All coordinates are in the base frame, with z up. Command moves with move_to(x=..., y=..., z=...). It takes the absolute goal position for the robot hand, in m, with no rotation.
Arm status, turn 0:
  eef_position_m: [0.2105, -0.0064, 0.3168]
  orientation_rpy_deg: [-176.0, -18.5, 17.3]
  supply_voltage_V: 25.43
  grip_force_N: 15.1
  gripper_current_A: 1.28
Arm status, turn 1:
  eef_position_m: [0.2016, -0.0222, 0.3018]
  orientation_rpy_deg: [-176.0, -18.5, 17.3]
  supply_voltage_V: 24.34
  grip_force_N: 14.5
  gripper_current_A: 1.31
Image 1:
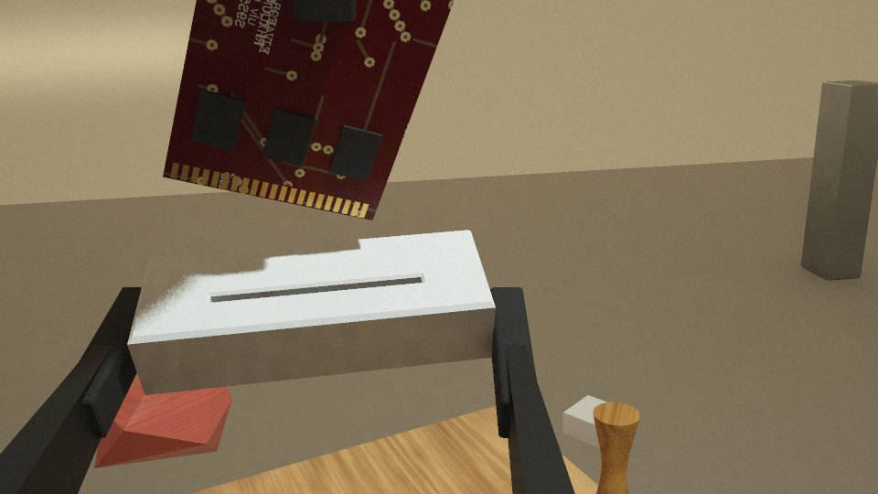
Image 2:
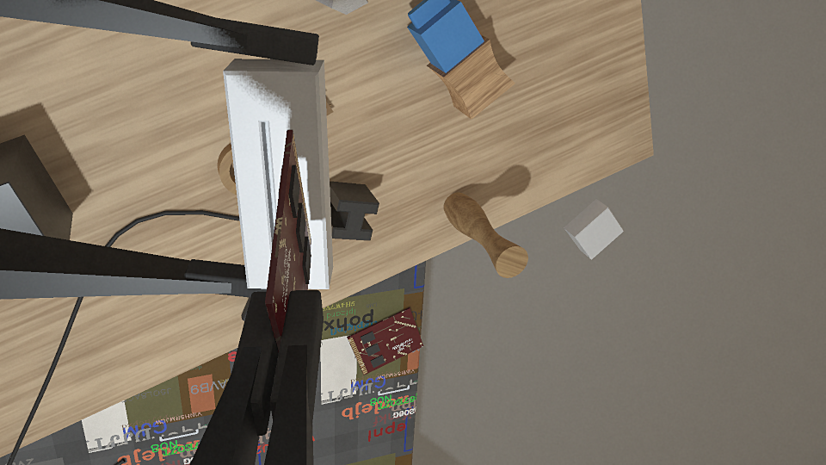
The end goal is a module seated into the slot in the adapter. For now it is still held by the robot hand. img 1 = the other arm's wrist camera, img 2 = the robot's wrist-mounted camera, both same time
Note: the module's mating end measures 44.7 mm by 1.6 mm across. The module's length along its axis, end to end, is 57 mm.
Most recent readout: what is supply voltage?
24.34 V

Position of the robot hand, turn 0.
[0.2105, -0.0064, 0.3168]
